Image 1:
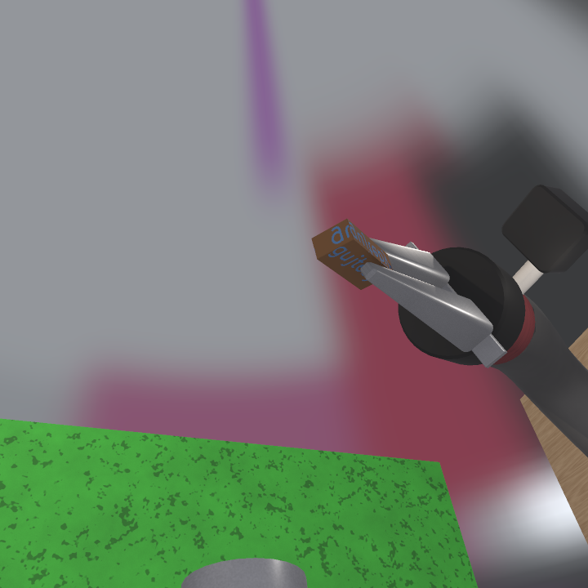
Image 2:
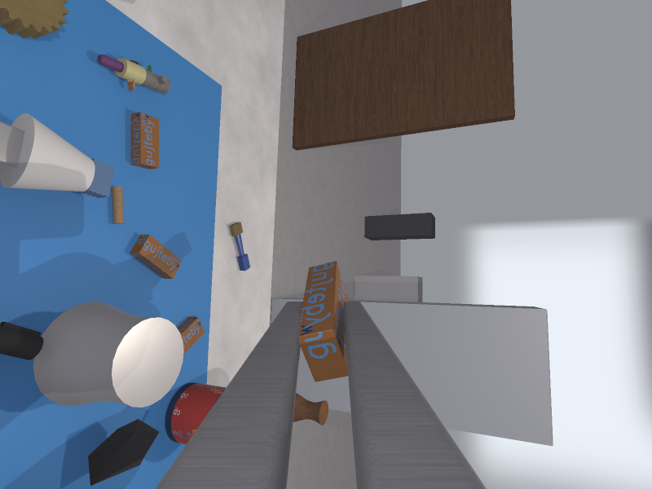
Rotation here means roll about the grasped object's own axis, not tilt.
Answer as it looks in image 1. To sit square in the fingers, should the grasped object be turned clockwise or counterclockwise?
counterclockwise

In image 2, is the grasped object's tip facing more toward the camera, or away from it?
away

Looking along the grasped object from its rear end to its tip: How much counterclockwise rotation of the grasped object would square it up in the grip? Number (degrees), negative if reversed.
-16

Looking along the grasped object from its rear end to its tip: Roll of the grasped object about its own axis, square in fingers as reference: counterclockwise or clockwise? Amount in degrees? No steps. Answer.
16 degrees counterclockwise

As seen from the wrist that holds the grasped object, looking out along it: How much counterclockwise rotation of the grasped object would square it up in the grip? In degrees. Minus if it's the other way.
-16
